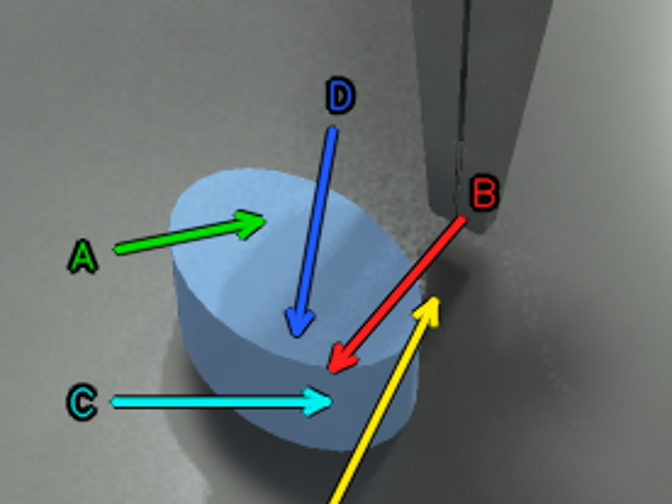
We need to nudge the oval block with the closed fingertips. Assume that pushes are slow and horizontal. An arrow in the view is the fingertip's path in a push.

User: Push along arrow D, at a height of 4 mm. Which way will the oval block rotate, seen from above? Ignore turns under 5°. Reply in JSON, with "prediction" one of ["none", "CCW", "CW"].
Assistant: {"prediction": "none"}
